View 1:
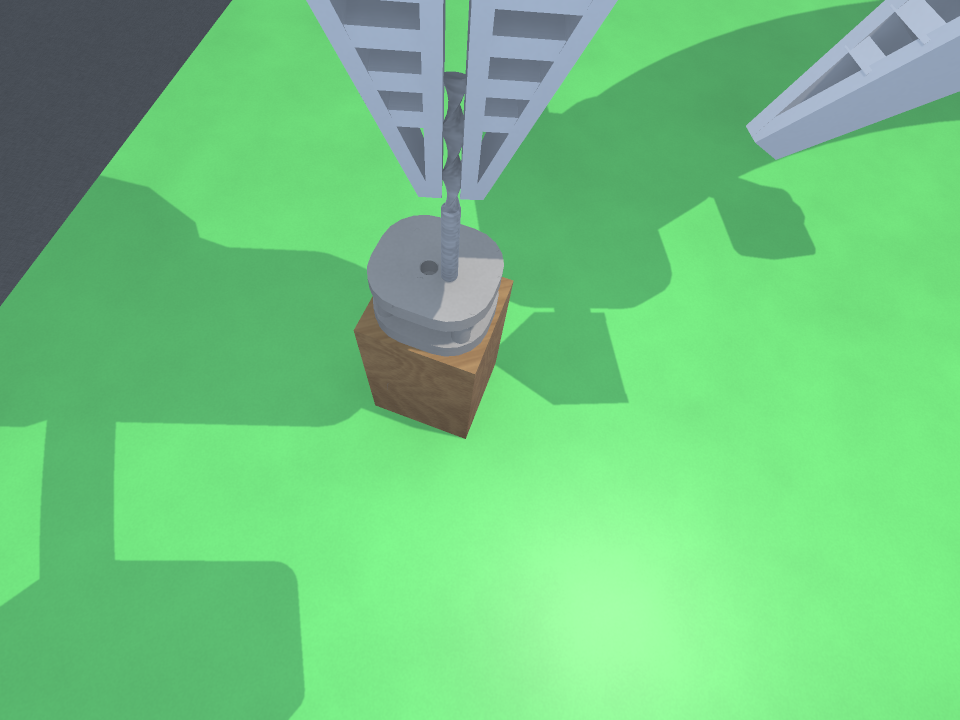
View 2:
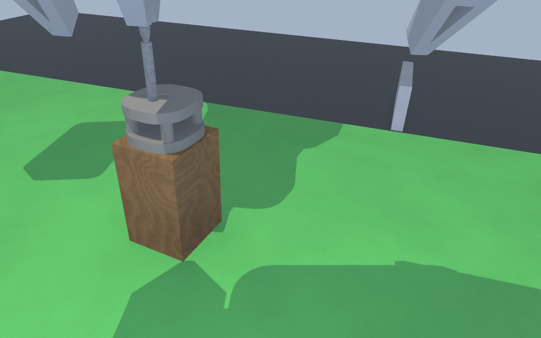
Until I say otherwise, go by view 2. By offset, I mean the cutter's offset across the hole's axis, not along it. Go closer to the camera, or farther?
Farther.
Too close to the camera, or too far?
Too close.
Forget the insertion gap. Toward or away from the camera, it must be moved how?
Away from the camera
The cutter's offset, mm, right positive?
-4.1 mm
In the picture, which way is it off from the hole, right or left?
left
